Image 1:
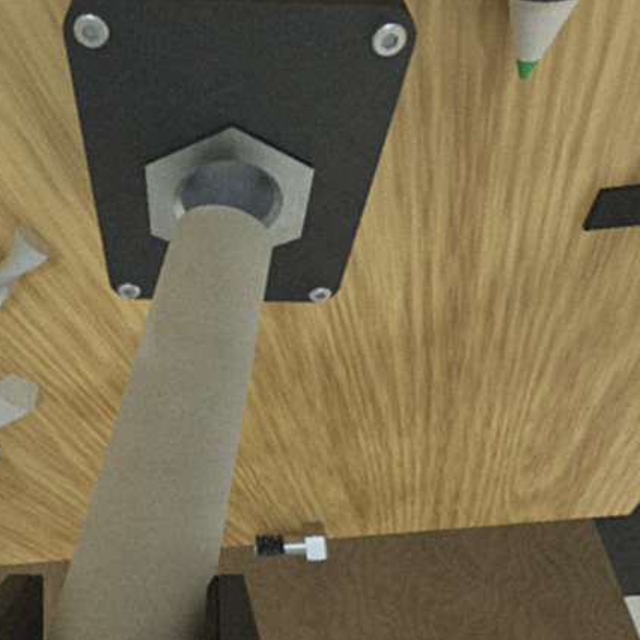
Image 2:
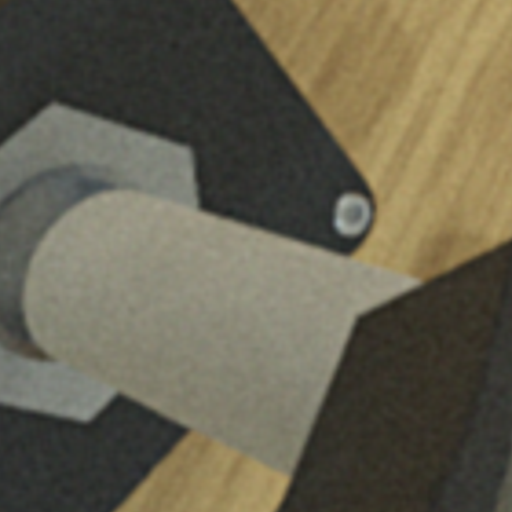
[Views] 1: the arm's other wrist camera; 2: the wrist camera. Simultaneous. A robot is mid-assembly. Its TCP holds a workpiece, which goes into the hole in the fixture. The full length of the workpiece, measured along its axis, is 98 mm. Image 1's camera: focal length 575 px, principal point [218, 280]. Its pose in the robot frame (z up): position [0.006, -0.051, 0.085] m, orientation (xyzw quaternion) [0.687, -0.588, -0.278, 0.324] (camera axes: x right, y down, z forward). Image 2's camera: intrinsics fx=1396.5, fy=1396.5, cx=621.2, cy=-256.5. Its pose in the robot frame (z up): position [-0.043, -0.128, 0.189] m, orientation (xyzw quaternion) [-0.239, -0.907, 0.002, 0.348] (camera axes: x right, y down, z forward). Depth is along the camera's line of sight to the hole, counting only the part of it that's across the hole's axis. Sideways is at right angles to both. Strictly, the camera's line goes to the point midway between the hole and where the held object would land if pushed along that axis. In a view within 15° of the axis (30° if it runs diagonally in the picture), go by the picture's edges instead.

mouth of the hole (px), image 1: [227, 203]
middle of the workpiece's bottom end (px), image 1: [222, 240]
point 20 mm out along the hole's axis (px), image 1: [228, 269]
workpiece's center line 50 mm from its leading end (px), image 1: [169, 462]
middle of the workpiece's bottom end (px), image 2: [106, 277]
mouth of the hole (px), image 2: [70, 260]
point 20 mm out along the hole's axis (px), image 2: [123, 278]
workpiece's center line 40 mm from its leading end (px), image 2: [287, 349]
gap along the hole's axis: 12 mm
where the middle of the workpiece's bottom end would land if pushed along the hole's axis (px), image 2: [76, 266]
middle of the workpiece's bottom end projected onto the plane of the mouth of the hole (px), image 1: [222, 204]
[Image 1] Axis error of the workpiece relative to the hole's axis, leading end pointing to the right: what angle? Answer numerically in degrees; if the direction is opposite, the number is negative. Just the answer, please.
+10.7
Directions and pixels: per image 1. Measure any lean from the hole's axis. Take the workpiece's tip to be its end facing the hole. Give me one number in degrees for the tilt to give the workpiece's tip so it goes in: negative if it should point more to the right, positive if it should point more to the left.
+10.7°
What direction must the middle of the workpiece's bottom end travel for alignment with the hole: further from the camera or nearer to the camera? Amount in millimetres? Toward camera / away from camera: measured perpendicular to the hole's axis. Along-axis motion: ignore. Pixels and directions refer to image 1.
0 mm
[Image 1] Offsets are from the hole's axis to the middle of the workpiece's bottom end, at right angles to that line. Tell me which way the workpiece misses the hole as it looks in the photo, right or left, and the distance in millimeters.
Left, 1 millimeter
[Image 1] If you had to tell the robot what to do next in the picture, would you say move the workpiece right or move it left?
I'd say move it right.
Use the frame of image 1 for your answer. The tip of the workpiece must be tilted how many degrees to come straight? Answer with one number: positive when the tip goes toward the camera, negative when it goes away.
-3.2°
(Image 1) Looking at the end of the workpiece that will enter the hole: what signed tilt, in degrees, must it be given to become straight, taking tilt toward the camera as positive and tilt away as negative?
-3.2°
